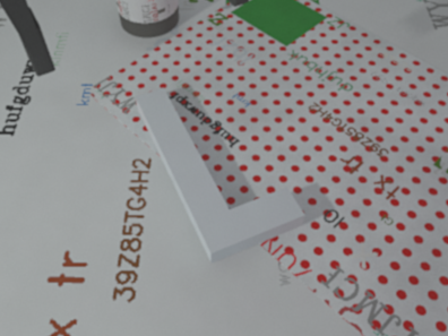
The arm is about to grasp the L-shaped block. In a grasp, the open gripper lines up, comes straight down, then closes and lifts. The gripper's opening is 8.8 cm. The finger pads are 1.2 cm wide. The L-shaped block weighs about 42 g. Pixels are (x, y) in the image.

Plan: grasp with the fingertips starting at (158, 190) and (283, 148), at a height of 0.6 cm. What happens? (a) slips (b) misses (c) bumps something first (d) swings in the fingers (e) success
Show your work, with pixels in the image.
Way in: clear.
The fingers overlap it by 0.7 cm from their tips.
Width at the pads: 2.1 cm
Once gripped, the pads press on it head-on.
Weight: about 42 g
Center of mass: (201, 176), 0.6 cm horizontally from the middle of where it's gripped
The pads can hold that.
Answer: e
